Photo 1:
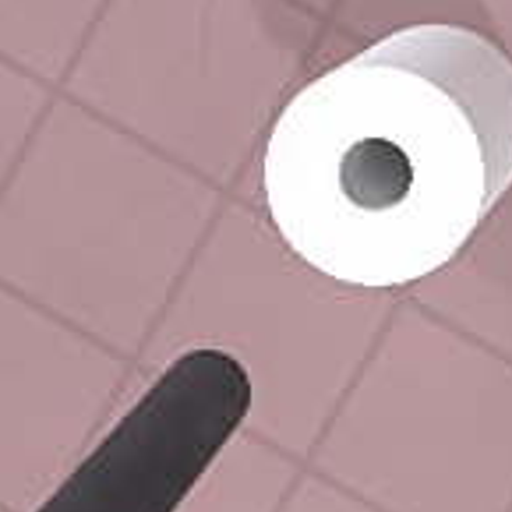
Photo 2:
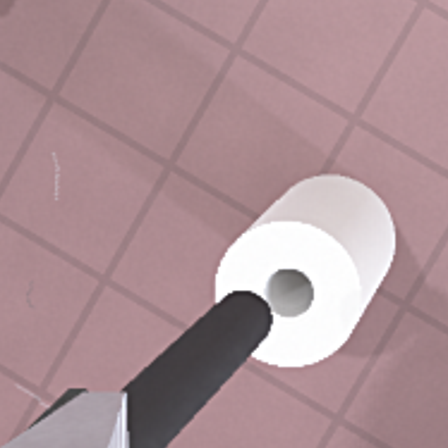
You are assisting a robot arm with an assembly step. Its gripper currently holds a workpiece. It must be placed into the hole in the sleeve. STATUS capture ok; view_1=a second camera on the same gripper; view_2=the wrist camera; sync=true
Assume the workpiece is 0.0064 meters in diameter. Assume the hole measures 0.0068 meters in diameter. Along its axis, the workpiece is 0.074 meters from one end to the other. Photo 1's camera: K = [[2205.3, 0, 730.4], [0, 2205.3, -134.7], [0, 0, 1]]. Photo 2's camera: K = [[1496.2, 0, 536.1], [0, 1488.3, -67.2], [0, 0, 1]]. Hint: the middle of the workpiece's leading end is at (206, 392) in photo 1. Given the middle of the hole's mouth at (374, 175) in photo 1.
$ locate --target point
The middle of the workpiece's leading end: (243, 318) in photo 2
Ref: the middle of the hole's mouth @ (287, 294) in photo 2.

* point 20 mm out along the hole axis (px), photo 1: (315, 227)
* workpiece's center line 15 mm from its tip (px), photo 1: (149, 462)
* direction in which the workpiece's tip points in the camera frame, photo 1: [0.02, -0.07, 1.00]
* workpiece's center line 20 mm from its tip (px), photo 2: (175, 386)
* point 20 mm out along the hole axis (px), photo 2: (247, 345)
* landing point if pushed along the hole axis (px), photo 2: (316, 230)
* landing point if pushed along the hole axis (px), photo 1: (331, 270)

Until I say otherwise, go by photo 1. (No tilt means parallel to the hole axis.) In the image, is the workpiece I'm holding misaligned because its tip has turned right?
No

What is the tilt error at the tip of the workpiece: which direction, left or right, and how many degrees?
Left, 3.2°

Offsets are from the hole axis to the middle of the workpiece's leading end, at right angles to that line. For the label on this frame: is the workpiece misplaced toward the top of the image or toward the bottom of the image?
Bottom

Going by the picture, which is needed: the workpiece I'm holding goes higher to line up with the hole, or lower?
higher

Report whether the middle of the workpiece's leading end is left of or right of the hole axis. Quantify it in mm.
3.9 mm left

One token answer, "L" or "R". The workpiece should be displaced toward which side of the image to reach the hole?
R

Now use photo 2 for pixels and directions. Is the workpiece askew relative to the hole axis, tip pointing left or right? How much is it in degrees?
3.2° right

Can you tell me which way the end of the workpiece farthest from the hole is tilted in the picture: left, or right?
Left
